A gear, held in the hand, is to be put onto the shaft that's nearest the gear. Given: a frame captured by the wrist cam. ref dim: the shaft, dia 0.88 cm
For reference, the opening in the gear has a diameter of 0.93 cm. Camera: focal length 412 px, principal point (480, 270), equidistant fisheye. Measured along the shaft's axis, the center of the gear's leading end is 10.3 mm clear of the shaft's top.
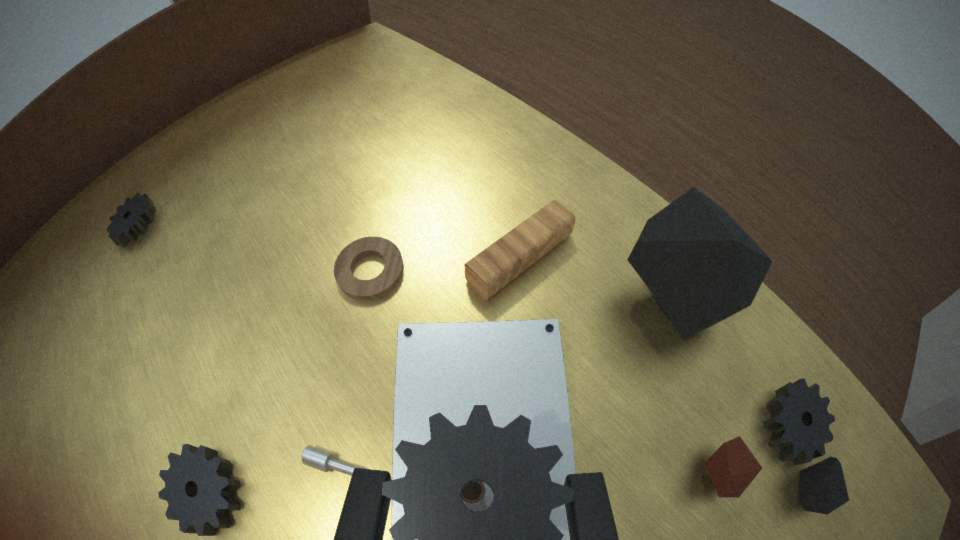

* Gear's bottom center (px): (477, 496)
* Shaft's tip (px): (471, 490)
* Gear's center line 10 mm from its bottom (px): (477, 495)
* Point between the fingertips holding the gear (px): (477, 484)
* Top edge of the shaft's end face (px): (471, 480)
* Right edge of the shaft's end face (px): (481, 490)
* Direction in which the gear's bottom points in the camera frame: [0.00, 0.54, 0.84]
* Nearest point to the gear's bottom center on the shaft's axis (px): (471, 489)
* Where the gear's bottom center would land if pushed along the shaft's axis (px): (477, 496)

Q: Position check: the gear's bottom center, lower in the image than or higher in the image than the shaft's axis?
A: Lower

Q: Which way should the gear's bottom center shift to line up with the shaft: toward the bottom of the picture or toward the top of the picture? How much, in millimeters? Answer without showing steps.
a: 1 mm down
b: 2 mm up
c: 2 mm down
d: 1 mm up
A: b

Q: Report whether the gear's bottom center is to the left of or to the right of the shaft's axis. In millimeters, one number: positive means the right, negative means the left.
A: 2

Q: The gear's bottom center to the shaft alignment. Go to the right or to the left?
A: Left
